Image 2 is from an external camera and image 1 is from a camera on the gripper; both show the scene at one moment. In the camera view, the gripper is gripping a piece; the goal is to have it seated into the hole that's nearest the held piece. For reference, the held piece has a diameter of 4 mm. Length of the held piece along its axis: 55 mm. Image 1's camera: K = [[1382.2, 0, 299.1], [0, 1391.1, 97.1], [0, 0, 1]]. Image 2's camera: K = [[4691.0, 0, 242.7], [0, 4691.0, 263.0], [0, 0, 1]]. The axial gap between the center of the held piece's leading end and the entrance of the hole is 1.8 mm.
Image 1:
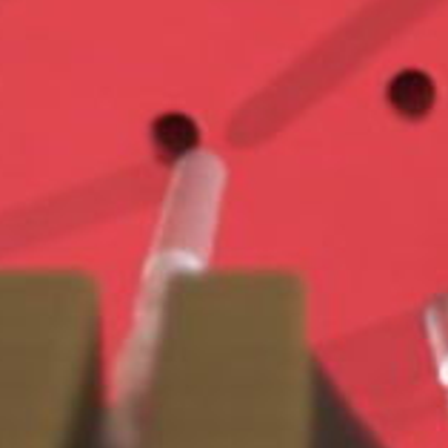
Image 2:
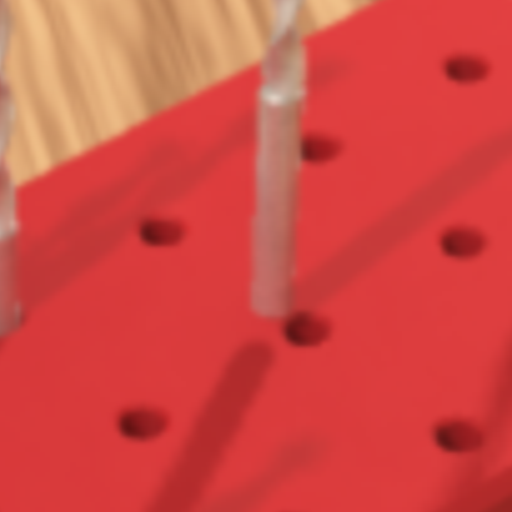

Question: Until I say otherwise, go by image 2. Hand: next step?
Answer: Shift the piece 3.2 mm right and 0.8 mm closer to the camera. Then push it straight in.
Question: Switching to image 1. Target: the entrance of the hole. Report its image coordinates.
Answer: [174, 137]
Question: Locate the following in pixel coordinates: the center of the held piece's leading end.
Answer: [200, 171]
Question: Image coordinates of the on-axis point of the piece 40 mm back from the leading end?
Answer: [148, 381]
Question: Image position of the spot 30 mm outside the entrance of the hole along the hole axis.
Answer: [145, 261]
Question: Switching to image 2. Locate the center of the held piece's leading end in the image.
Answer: [272, 307]
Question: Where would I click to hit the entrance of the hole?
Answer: [306, 329]
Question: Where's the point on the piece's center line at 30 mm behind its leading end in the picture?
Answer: [283, 40]
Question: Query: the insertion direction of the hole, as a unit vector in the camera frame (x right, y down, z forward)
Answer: [-0.01, 0.79, 0.61]
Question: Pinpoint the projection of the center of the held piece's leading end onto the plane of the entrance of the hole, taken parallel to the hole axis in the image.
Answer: [272, 323]
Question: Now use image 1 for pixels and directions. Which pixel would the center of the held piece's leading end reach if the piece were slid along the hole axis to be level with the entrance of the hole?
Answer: [201, 165]
